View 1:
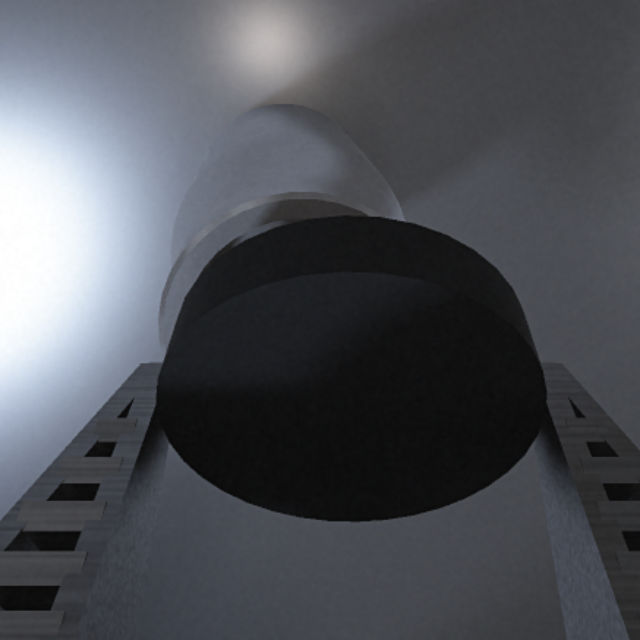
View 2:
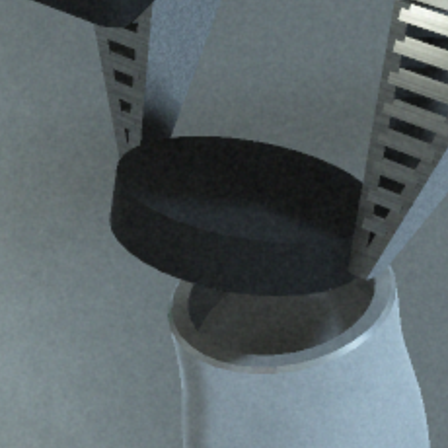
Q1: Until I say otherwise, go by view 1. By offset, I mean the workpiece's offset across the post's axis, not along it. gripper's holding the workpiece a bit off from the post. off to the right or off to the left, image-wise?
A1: to the right
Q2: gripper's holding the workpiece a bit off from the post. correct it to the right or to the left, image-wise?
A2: to the left
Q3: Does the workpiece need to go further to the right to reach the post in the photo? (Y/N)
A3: N
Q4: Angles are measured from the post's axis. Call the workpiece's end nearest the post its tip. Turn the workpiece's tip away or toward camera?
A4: away
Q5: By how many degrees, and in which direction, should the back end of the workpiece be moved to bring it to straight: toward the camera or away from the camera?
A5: 19°, toward the camera
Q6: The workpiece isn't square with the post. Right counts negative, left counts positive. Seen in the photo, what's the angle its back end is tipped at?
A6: 10°
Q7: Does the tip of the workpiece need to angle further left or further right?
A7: Further left
